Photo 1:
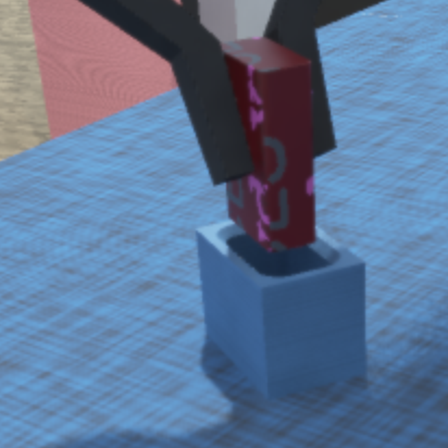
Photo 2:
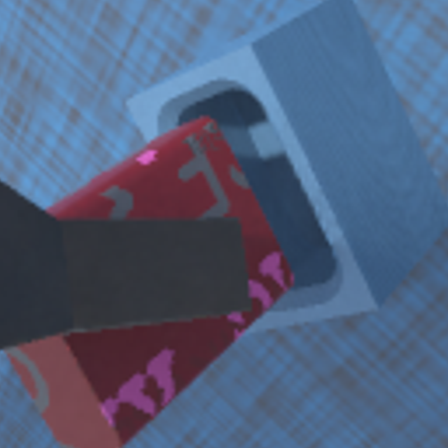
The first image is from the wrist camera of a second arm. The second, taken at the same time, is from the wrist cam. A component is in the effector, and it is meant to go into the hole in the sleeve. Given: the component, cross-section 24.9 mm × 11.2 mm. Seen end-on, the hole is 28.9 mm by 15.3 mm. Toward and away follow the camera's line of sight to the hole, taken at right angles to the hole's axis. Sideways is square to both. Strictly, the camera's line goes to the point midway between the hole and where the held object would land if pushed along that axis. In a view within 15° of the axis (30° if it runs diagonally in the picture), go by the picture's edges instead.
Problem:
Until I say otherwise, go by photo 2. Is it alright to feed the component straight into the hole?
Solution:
Yes. It's lined up and straight, so slide it straight in.
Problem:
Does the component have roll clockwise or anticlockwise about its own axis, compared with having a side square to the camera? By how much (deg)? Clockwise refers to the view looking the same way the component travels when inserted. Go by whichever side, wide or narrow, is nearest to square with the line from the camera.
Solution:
16° clockwise
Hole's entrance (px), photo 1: [276, 244]
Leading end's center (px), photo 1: [271, 228]
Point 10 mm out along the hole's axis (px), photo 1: [274, 199]
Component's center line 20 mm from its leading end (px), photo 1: [265, 135]
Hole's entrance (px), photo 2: [247, 201]
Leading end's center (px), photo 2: [226, 210]
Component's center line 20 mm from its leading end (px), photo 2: [131, 285]
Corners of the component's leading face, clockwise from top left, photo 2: [153, 136], [213, 112], [300, 285], [237, 299]
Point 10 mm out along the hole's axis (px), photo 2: [205, 235]
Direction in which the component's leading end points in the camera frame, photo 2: [0.59, -0.42, 0.69]
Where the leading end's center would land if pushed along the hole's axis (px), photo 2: [241, 198]
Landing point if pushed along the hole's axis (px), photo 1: [272, 244]
